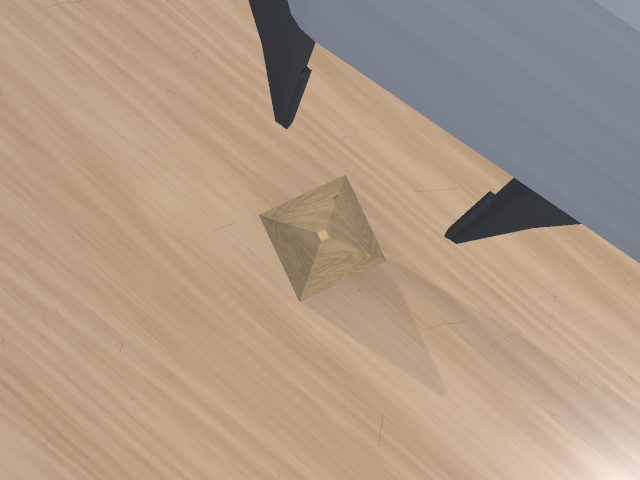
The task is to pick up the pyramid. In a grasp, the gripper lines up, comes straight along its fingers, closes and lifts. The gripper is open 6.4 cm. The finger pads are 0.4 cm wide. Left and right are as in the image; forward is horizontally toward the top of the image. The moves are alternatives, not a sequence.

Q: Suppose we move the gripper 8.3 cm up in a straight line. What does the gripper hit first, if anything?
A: Nothing

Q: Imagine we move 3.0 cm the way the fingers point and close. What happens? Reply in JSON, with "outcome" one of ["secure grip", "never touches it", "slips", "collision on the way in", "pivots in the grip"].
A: {"outcome": "slips"}

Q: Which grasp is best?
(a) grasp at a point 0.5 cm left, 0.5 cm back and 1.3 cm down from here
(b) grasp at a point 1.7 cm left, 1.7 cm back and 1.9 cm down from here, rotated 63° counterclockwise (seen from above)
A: (b)
